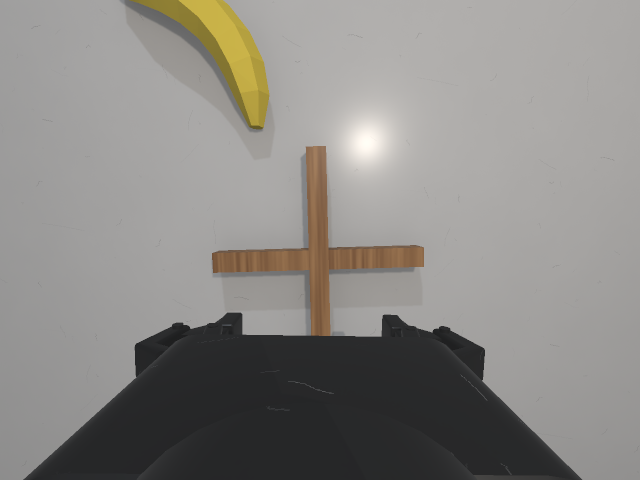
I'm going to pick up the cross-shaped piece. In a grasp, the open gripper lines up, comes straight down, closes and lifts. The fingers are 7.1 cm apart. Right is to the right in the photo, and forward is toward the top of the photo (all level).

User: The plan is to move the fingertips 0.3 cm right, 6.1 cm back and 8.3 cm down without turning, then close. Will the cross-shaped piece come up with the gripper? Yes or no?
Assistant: Yes
